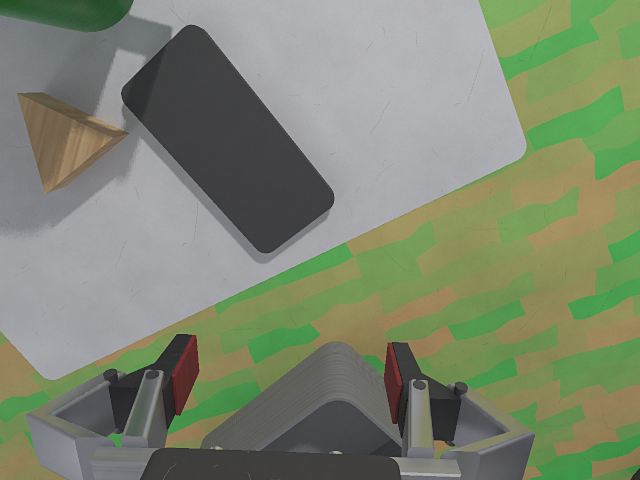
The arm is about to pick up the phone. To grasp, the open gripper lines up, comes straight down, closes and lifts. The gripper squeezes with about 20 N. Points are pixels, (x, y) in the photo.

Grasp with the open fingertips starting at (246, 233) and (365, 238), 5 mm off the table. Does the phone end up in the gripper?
No
